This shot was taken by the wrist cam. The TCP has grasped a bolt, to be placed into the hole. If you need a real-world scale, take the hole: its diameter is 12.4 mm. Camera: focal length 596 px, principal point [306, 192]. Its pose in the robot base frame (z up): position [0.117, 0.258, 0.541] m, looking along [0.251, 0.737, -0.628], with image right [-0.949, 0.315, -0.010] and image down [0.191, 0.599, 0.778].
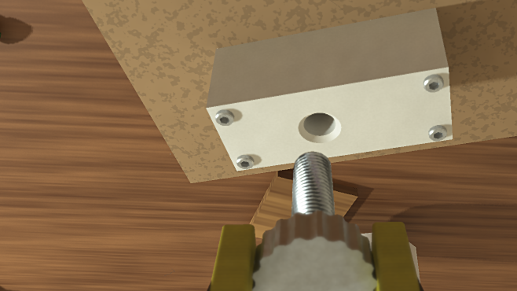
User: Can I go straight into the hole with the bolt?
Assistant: Not yet. Tilt the bolt's rear end 20° further from the camera, pivoting on its tip. Move the bolt 0.25 cm to the right and 2.23 cm further from the camera. Then slide it straight in.
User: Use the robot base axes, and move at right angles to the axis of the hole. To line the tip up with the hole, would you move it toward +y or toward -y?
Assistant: +y
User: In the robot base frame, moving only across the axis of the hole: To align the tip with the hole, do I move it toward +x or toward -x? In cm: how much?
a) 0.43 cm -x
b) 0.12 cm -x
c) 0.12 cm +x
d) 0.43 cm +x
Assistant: d
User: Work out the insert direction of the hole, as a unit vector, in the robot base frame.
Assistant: [0.00, 0.00, -1.00]
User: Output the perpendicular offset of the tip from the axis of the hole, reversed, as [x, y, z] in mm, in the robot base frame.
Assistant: [4.3, 22.0, 0.0]
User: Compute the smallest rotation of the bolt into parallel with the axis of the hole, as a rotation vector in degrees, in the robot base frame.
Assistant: [-19, 7, 0]
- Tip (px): [312, 167]
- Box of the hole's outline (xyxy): [303, 116, 335, 139]
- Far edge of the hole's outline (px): [319, 139]
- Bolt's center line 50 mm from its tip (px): [314, 269]
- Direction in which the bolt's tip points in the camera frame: [0.00, -0.52, 0.85]
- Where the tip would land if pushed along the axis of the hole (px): [312, 83]
